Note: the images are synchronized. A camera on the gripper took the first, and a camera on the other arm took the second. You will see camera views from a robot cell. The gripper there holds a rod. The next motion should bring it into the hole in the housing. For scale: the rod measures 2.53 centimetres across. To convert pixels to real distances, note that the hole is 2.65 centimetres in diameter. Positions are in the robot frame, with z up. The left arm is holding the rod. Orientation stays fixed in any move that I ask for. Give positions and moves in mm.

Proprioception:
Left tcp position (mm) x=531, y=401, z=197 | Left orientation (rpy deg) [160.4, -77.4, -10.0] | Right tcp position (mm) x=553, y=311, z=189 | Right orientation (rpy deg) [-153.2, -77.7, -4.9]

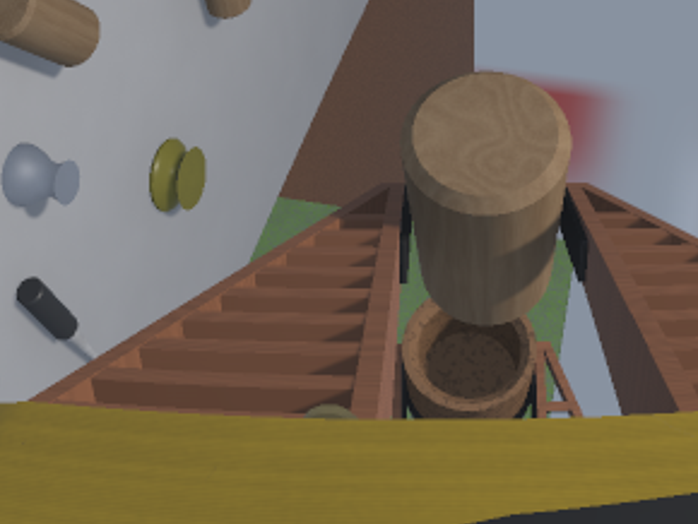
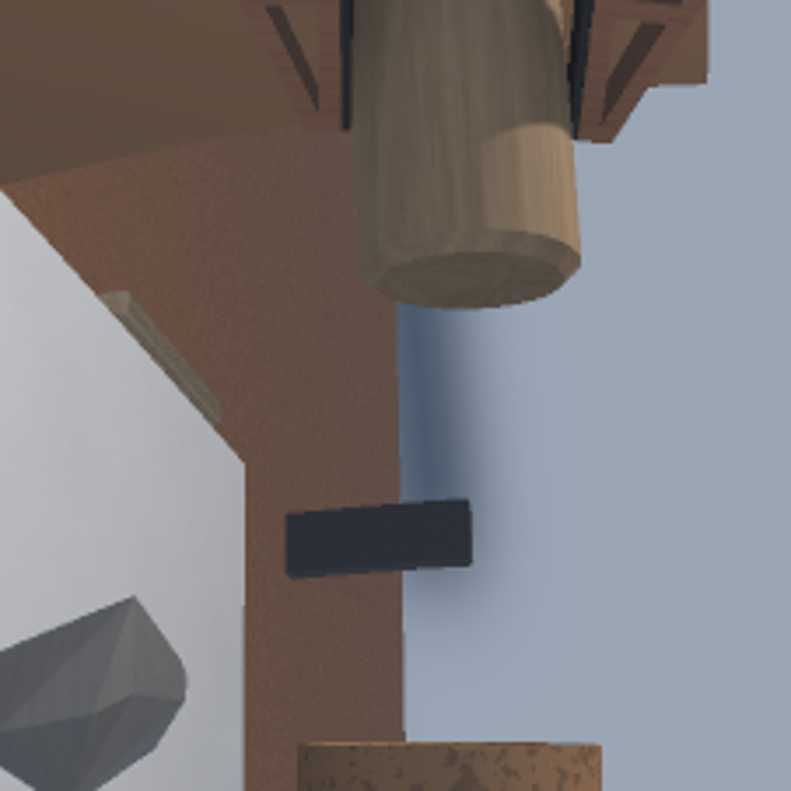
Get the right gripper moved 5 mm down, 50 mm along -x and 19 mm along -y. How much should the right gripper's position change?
x=-50, y=-19, z=-5
